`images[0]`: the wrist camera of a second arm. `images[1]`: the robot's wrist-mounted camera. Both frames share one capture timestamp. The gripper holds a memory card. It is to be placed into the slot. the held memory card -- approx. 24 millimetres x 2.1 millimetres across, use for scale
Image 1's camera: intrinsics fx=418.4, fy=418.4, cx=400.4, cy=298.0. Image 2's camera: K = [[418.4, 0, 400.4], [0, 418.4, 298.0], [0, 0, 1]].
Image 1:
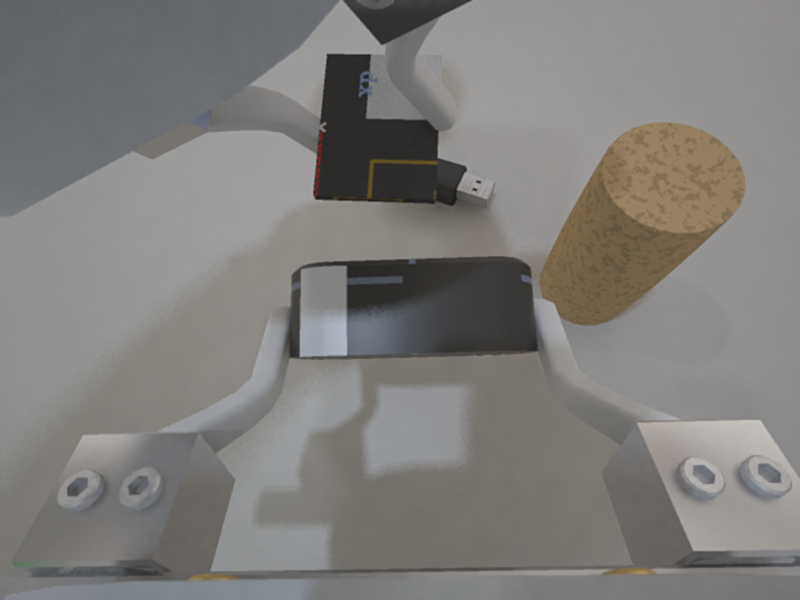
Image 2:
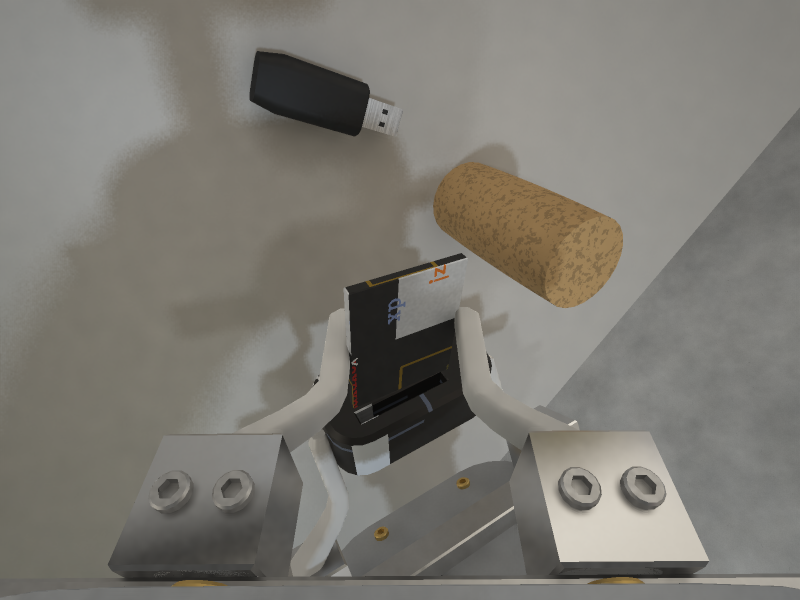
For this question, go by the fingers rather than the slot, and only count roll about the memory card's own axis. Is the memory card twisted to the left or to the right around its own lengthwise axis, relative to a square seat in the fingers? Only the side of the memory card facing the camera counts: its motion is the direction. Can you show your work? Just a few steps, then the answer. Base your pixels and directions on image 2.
Across its leading end, its midline runs from (351, 405) to (445, 366)
Square in the fingers, that would run from (347, 383) to (453, 386)
So it's rolled about 29° to the right
=> right
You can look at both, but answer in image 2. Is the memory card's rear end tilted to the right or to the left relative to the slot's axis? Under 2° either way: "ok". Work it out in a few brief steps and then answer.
Leading end at (400, 384)
30 mm back along its center line: (408, 280)
If it were straight, that would be at (398, 286)
The difference has a component of 10.2 px to the right
At about 5.65 px/mm, that's 10.2 / 5.65 = 1.8 mm
Its rear end leans asin(1.8 / 30) = 3° that way, so its leading end points to the left
=> right
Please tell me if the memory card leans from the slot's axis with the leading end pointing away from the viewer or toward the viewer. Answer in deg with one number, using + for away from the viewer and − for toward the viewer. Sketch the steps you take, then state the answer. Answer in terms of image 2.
If it were straight, the memory card would be seen about 34° from end-on
It's seen about 38° from end-on
Its rear end leans 38 - 34 = 4° away from the viewer, so its leading end points toward the viewer
=> -4
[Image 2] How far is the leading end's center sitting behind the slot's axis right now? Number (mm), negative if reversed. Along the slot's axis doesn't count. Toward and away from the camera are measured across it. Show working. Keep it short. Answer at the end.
Image 2: leading end at (400, 384), slot at (402, 395)
Image 1: leading end at (374, 200), slot at (391, 266)
Let g be the gap along the axis, d the offset away from image 2's camera, and s the offset to the right in image 2
s ≈ -0.4 mm
In image 2 it looks 2.4 mm out along the axis: 0.54 g + 0.84 d = 2.4
In image 1 it looks 13.0 mm out along the axis: 0.97 g - 0.21 d + 0.13 s = 13.0
Solving: g = 12.4 mm, d = -5.1 mm
=> -5.1
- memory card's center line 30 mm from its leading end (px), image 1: (383, 65)
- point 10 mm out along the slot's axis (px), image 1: (390, 219)
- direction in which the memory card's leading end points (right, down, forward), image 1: [-0.05, 0.98, -0.19]
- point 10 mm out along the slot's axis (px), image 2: (402, 372)
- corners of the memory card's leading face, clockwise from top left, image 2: (349, 401), (442, 363), (447, 369), (353, 408)
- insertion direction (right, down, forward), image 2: [0.01, 0.72, 0.70]
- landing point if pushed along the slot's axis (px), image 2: (401, 413)
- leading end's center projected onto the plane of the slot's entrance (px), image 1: (375, 261)
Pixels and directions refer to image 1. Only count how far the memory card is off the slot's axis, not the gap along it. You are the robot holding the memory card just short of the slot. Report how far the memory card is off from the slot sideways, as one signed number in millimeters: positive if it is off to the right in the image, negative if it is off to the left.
-3.1 mm
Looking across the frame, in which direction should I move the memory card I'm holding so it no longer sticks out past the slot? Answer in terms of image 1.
To the right.
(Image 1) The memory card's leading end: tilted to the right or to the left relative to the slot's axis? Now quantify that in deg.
left, 5°
